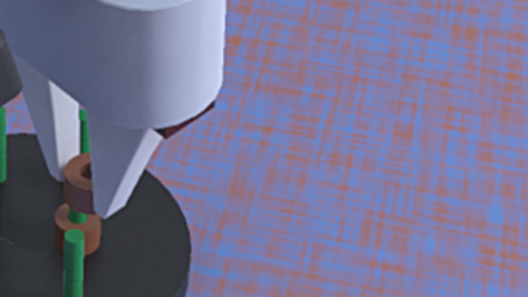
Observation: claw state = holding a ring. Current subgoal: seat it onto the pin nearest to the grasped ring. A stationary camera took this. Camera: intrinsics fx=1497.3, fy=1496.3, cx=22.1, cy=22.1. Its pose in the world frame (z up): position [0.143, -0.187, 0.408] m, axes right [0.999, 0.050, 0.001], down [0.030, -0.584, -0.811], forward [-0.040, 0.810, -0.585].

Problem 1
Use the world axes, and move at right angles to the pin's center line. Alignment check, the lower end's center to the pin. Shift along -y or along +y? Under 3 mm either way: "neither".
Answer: +y

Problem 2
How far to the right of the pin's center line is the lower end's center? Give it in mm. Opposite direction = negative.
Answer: 4.7

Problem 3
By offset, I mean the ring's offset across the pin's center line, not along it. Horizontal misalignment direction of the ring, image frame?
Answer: right

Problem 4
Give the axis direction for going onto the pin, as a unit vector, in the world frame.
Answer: [0.00, 0.00, -1.00]

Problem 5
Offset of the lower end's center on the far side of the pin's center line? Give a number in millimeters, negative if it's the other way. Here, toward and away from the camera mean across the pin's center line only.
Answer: -5.4

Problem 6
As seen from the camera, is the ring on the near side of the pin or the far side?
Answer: near

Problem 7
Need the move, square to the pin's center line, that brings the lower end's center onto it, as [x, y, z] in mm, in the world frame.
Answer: [-4.7, 5.4, 0.0]
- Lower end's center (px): [89, 196]
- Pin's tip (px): [74, 235]
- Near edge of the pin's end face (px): [74, 242]
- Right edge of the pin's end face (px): [84, 236]
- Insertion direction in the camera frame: [0.00, 0.81, 0.59]
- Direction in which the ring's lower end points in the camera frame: [0.00, 0.77, 0.64]

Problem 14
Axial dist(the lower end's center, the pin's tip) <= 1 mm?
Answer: No
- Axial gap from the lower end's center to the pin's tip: 23.4 mm
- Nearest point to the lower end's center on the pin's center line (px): [75, 185]
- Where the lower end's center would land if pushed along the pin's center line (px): [87, 247]
